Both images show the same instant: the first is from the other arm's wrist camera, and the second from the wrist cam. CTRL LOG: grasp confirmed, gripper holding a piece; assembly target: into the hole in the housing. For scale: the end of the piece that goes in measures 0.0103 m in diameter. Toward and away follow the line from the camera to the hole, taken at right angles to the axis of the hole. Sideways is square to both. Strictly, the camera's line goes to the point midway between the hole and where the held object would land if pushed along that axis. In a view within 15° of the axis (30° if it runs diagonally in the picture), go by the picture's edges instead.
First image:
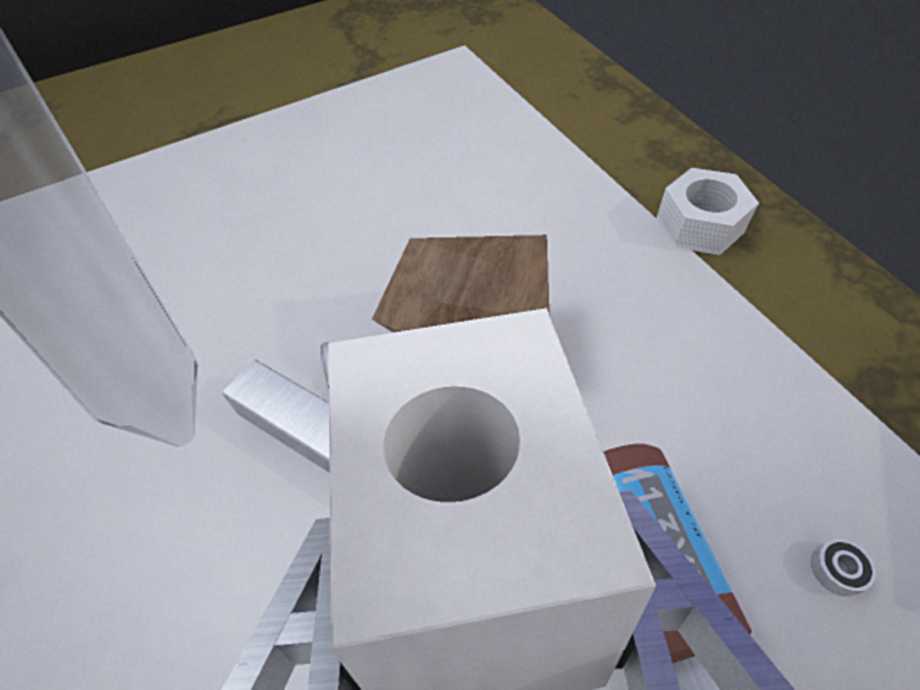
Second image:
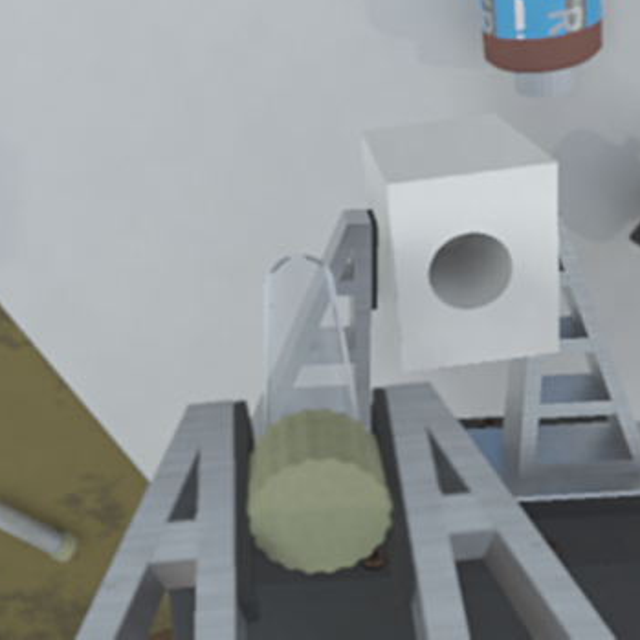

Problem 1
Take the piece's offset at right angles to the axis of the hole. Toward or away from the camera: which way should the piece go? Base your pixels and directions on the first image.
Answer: Toward the camera
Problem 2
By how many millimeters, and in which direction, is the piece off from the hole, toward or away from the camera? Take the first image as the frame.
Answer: 15 mm away from the camera
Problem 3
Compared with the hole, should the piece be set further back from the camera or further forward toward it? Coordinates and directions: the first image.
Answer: Further forward
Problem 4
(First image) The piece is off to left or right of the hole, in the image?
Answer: Left
